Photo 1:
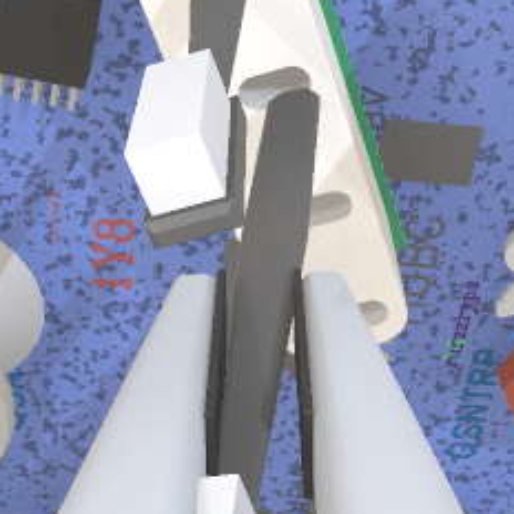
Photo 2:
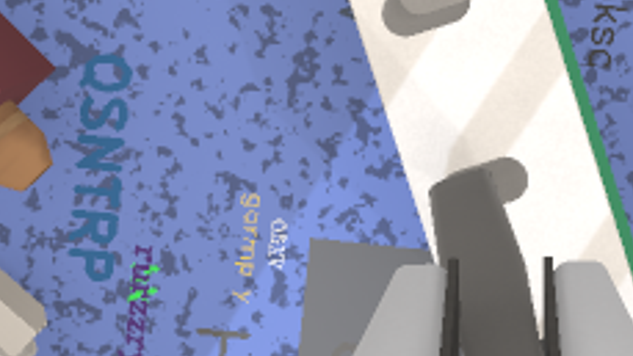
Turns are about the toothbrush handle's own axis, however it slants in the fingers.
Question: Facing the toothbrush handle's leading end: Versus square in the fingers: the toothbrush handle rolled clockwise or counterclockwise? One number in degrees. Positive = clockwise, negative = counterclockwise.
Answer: 15.5

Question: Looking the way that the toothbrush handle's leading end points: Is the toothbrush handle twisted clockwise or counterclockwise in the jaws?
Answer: Counterclockwise

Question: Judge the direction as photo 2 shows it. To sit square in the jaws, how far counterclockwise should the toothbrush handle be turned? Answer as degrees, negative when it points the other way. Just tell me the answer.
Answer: -15.5

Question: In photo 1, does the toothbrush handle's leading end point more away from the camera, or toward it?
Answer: Away
